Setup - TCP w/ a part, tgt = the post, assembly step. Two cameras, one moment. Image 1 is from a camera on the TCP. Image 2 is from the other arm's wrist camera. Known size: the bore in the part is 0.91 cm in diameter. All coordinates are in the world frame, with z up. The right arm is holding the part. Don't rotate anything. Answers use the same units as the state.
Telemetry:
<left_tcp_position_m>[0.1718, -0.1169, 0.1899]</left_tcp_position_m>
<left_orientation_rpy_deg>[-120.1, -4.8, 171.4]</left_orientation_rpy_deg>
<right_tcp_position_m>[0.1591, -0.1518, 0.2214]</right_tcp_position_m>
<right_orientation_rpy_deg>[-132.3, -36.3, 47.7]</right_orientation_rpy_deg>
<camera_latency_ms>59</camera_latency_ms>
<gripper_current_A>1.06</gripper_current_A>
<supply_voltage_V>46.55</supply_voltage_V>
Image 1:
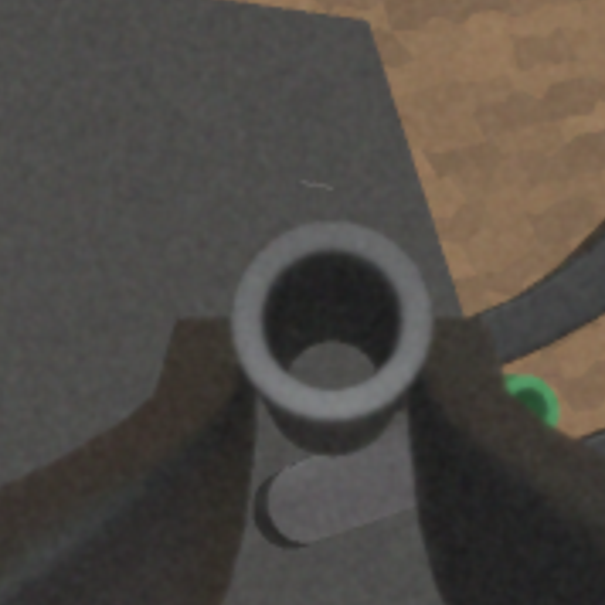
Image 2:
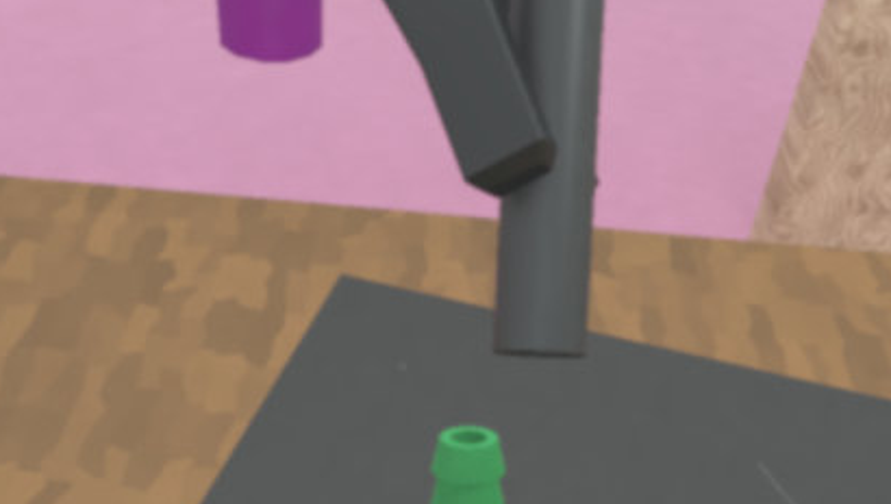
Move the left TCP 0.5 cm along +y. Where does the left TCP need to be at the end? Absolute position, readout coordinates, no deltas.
[0.1718, -0.1119, 0.1899]
